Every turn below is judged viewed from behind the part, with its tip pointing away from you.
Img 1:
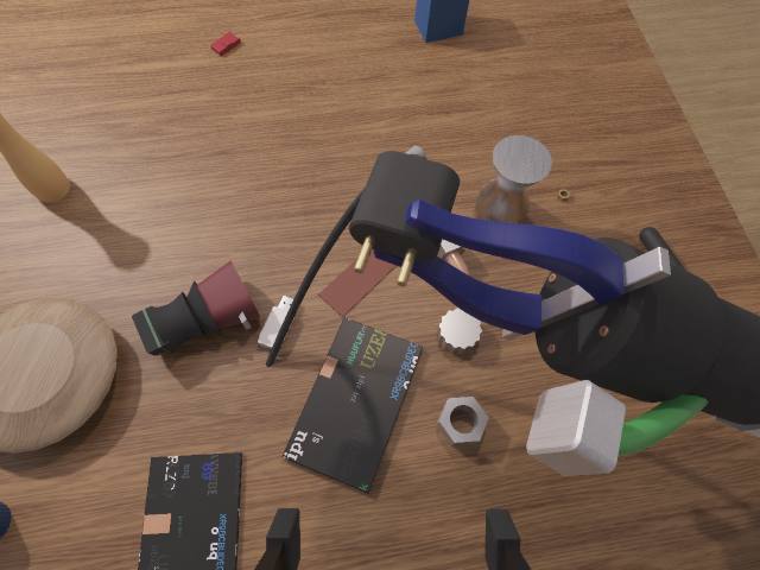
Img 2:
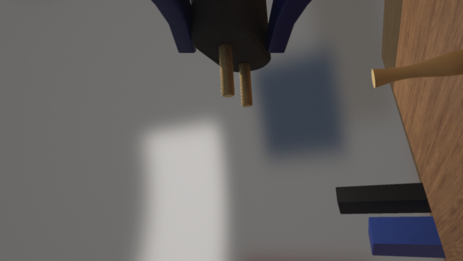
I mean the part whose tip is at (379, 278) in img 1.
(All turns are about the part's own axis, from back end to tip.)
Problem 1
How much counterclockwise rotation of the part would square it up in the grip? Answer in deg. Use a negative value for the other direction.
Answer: 23

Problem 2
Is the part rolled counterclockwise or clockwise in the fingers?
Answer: clockwise
